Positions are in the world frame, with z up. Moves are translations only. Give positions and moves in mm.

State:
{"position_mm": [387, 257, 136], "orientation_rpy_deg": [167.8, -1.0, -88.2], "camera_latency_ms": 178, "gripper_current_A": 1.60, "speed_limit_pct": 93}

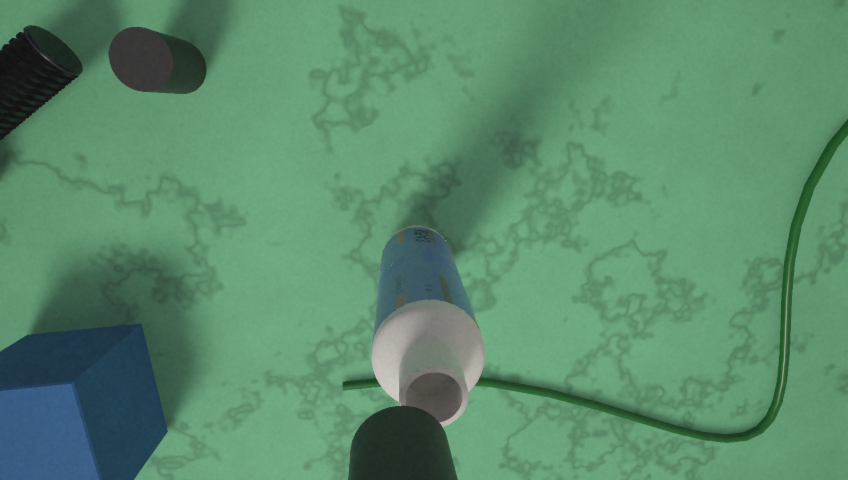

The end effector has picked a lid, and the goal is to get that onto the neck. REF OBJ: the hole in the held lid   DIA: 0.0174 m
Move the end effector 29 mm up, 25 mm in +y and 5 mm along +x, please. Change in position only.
[5, 25, 29]

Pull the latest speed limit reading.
93%
